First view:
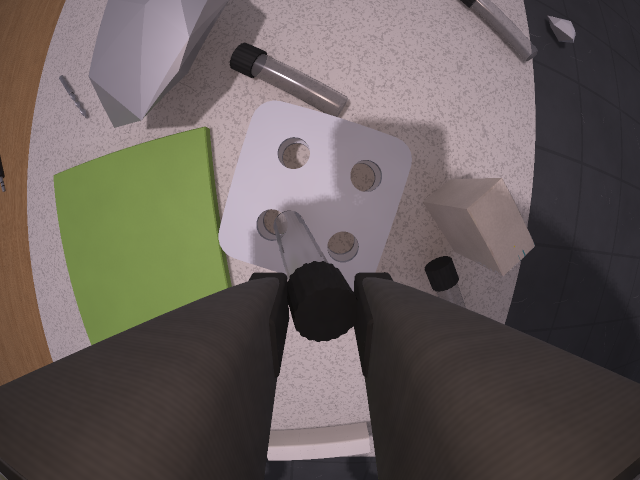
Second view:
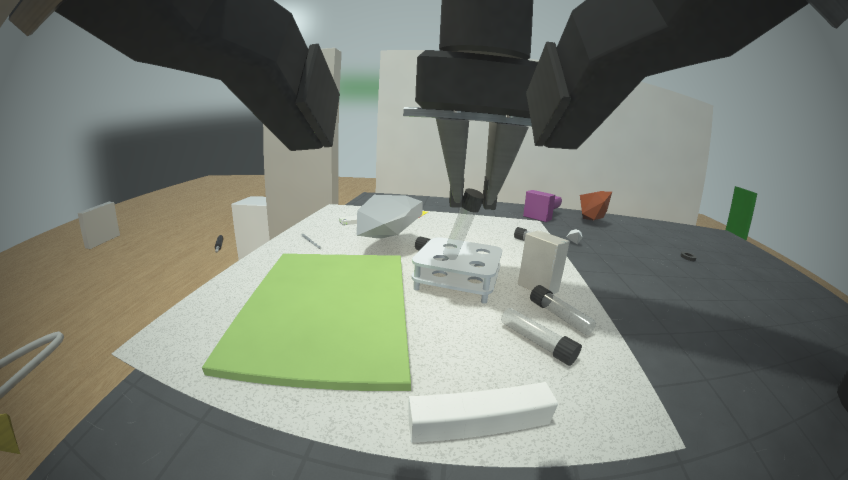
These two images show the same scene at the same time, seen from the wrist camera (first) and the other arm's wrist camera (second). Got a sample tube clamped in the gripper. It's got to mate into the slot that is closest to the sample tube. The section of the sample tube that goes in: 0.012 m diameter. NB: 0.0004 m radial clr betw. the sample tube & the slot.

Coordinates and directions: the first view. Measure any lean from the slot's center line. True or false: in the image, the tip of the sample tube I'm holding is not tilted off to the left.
False
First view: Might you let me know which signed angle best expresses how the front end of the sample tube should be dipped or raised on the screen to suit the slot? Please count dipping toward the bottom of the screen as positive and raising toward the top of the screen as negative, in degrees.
+13.1°
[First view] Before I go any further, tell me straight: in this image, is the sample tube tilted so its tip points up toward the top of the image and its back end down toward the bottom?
Yes
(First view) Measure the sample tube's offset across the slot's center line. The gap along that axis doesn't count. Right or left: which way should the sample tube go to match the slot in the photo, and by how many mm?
Left, 7.0 mm
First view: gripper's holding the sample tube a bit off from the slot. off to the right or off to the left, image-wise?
to the right
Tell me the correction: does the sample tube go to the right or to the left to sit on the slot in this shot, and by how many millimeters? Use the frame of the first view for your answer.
To the left, 7.0 millimeters
